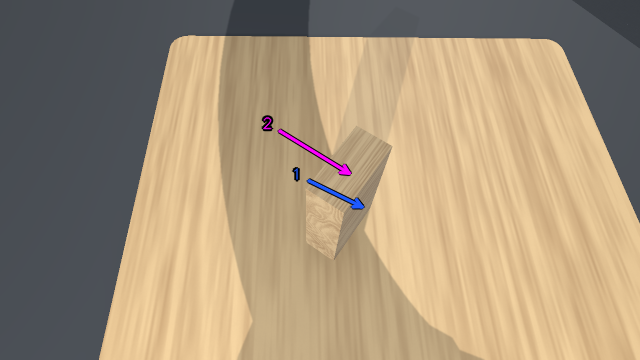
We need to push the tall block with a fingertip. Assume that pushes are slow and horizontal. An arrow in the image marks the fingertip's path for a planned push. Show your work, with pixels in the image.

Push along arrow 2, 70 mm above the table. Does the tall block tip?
Center of mass: [343, 200]
Path: [279, 131] to [349, 173]
The push is 70 mm up, and the edge of the base is 10 mm past the center of mass.
Tipping takes table friction over about 0.1, and most tables have more.
Answer: Yes
